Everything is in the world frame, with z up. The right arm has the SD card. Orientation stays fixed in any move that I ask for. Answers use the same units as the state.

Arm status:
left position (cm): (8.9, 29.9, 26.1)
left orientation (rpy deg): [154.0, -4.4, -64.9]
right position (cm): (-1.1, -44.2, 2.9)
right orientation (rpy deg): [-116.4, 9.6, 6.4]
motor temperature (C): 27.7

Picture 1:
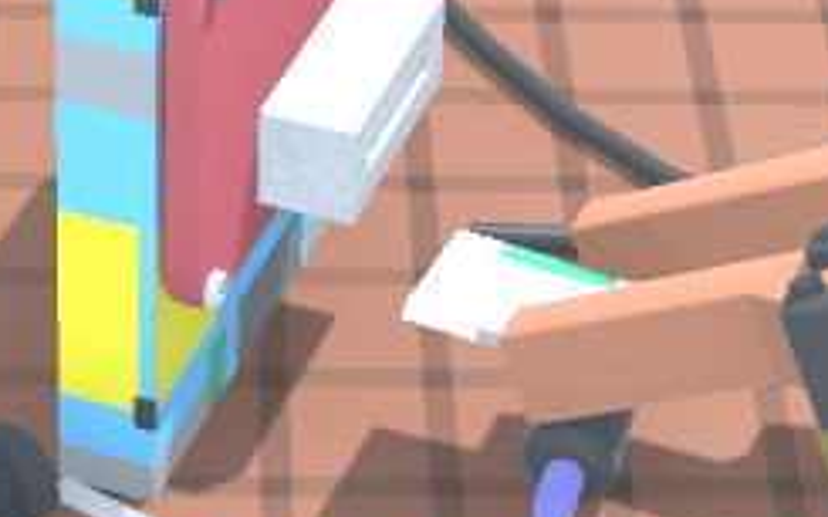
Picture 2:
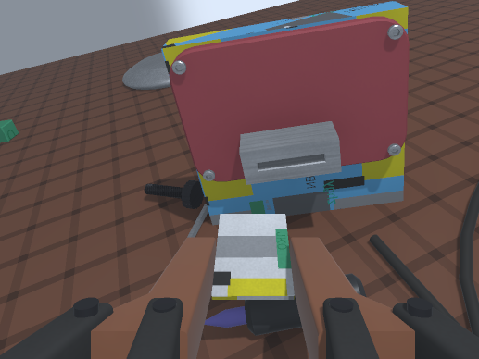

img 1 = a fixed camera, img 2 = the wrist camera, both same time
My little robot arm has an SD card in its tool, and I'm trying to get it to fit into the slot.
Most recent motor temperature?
27.7 C
